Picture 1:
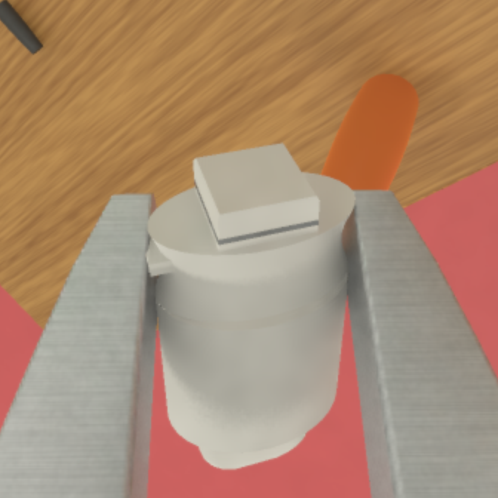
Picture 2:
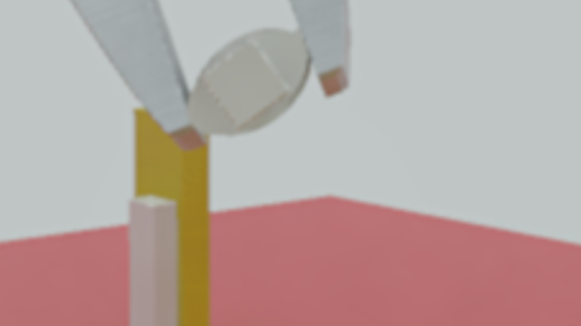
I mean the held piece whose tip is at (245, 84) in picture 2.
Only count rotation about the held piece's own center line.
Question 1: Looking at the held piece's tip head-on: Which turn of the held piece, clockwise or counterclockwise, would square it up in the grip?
Clockwise

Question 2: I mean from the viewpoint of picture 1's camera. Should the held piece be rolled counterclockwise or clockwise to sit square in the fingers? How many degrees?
Clockwise, 16°

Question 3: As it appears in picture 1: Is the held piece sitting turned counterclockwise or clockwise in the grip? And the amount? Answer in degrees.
Counterclockwise, 16°

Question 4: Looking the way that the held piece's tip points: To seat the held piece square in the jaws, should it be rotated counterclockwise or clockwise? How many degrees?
Counterclockwise, 16°

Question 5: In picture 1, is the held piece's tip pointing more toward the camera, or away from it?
Toward
